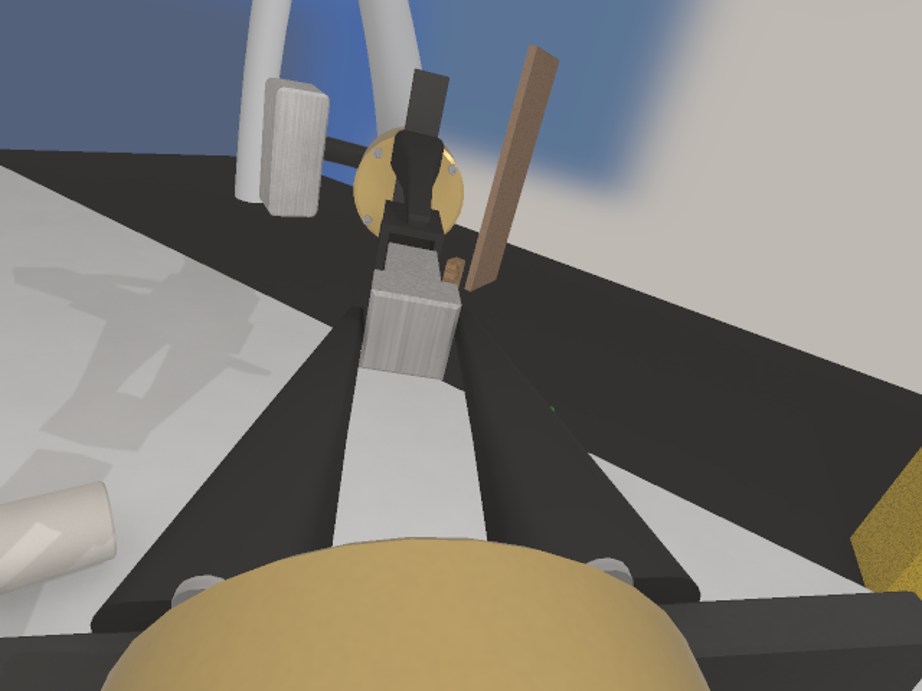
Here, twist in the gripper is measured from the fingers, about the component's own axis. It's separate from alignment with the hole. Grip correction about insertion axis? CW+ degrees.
-11°
